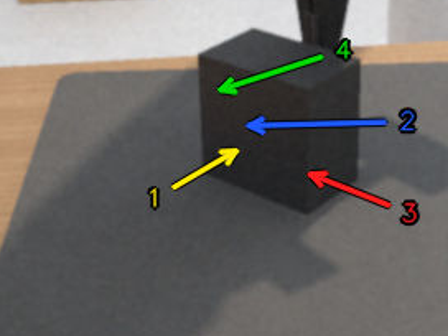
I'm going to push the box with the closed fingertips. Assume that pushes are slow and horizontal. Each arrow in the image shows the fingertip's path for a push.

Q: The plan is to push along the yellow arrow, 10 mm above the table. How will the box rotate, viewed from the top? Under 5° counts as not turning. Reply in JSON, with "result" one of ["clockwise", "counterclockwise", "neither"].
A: {"result": "clockwise"}
